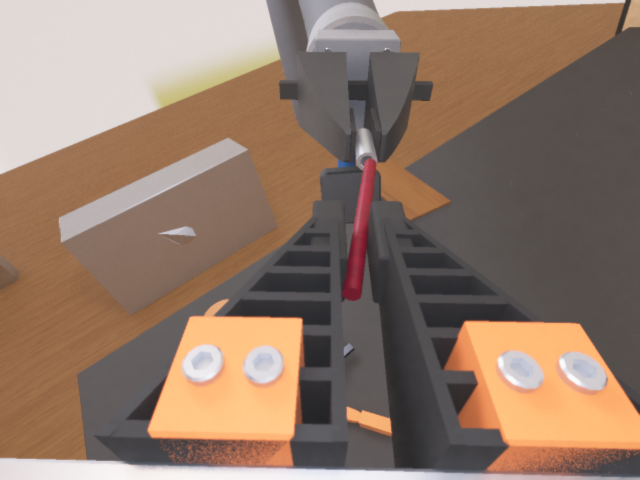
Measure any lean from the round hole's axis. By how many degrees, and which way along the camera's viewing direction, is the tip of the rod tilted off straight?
3° away from the camera

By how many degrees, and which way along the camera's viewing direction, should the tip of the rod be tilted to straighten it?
3° toward the camera

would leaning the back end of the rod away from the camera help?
yes

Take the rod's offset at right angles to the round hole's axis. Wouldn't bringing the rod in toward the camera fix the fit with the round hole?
No

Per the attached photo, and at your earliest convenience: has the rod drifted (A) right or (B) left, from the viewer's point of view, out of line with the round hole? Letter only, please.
A

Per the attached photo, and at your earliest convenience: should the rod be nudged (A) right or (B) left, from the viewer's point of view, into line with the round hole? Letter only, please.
B

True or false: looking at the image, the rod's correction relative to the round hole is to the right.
False

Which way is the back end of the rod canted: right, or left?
It's canted left.
